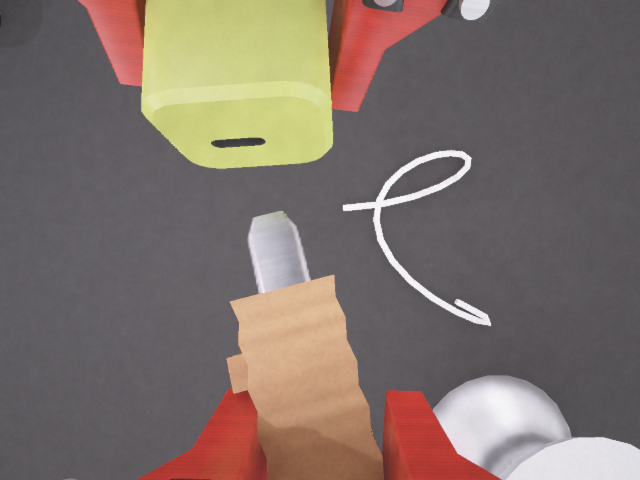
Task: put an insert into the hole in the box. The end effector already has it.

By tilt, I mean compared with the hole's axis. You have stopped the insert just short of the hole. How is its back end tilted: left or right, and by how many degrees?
Right, 11°
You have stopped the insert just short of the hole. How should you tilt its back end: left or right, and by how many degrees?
Left, 11°
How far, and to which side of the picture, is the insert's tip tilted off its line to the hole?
11° to the left
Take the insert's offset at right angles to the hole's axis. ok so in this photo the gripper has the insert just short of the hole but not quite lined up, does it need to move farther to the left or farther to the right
farther to the left
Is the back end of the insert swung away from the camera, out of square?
No
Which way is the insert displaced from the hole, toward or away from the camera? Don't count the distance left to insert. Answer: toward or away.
away
